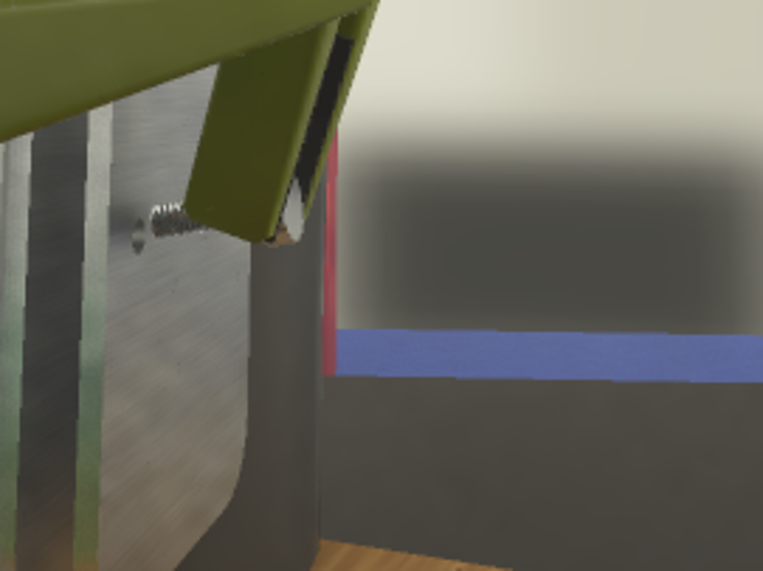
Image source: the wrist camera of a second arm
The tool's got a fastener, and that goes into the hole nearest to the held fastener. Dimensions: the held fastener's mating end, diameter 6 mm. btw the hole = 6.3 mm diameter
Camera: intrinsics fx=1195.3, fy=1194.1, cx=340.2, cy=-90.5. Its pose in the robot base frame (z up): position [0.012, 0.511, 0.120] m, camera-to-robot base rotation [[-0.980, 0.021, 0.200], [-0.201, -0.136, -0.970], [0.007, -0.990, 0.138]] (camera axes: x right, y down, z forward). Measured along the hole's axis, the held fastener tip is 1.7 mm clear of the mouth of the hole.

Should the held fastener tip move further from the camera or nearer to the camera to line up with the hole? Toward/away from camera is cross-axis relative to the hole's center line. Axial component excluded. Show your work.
Leading end at (155, 222), hole at (139, 236)
Gap along the axis ≈ 1.7 mm
Pushed straight in, it lands at (146, 221)
Its miss has a component of 6.6 px further from the camera
Scale that way ≈ 1.99 px/mm
Offset = 6.6 / 1.99 = 3.3 mm
Answer: Nearer
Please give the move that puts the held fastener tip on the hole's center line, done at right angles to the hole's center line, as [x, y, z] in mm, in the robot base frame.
[0.0, 3.6, -2.2]
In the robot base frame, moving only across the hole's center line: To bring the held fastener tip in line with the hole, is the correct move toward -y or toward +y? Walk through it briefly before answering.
Move toward the bottom of the picture ≈ 2.6 mm, along [0.00, 0.13, -0.99]
Move further from the camera ≈ -3.3 mm, along [0.00, -0.99, -0.13]
y: 2.6 × 0.13 + -3.3 × -0.99 = 3.6 mm
Answer: +y
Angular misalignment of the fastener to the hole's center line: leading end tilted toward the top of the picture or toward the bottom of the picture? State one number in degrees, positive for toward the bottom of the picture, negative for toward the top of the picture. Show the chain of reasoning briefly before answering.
Leading end at (155, 222)
20 mm back along its center line: (261, 205)
If it were straight, that would be at (263, 225)
The difference has a component of 20.5 px toward the top of the picture
At about 5.85 px/mm, that's 20.5 / 5.85 = 3.5 mm
Its back end leans asin(3.5 / 20) = 10° that way, so its leading end points toward the bottom of the picture
Answer: 10
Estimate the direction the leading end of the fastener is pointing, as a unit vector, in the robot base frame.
[0.98, -0.02, -0.18]
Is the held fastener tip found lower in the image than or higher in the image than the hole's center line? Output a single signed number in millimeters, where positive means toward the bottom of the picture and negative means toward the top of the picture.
-2.6
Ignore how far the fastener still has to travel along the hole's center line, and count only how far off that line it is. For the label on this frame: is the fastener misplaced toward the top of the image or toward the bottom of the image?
Top
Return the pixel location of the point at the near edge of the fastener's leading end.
(149, 221)
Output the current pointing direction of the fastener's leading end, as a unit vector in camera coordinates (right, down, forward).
[-0.96, 0.20, 0.19]
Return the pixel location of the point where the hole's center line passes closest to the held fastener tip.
(148, 237)
